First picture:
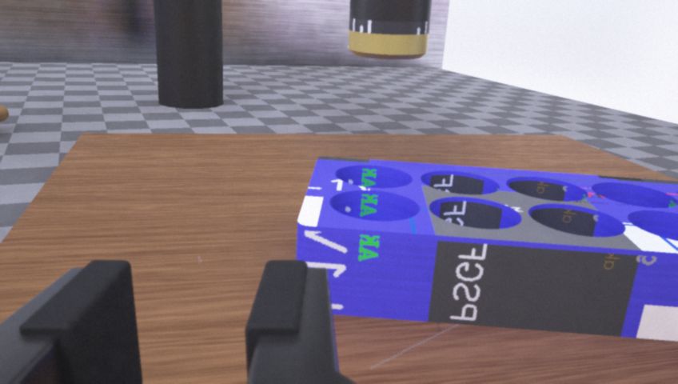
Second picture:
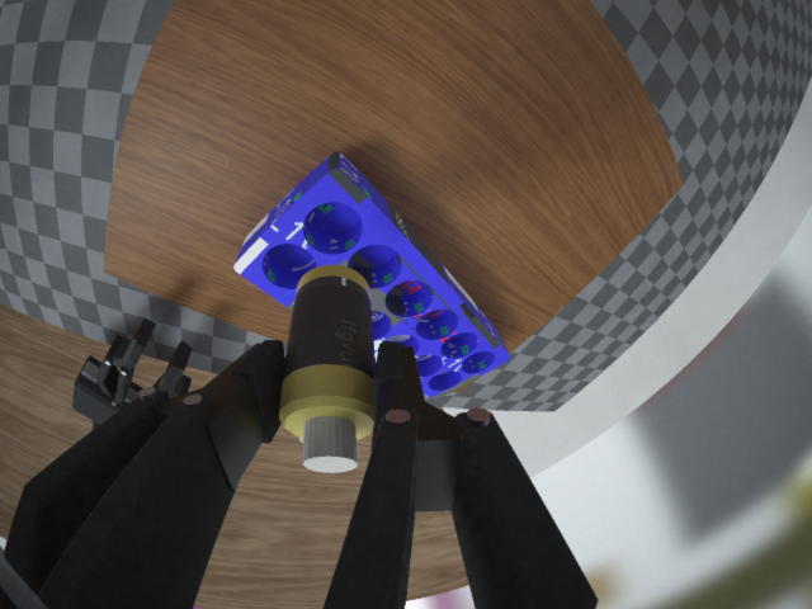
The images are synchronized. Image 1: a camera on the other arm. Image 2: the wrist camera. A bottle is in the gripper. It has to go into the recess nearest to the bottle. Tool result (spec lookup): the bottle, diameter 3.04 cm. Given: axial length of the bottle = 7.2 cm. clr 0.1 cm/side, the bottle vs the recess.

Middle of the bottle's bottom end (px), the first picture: (387, 54)
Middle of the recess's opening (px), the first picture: (373, 175)
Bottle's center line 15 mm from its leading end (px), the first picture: (389, 14)
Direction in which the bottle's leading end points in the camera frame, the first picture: [-0.03, 0.93, 0.35]
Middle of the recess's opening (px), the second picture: (332, 229)
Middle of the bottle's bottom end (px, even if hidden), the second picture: (333, 291)
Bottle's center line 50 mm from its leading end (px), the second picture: (329, 398)
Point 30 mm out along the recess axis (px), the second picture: (332, 261)
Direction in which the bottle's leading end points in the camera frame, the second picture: [-0.13, -0.69, 0.72]
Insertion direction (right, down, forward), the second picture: [-0.18, -0.68, 0.71]
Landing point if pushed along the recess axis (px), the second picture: (333, 232)
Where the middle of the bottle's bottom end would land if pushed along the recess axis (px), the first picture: (377, 176)
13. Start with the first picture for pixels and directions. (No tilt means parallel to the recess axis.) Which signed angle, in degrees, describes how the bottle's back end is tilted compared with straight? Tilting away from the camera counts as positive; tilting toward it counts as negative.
-2°
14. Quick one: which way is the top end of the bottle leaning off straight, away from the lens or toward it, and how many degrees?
Toward the lens, 2°
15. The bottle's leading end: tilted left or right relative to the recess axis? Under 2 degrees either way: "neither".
neither
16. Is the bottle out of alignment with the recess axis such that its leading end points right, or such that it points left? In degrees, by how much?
Right, 1 degree
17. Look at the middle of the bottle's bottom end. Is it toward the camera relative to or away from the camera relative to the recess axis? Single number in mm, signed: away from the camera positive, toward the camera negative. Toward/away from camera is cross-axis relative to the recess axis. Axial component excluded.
-0.7
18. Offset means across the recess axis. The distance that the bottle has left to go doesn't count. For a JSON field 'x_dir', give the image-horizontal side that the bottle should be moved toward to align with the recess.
left
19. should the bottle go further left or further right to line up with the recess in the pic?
further left
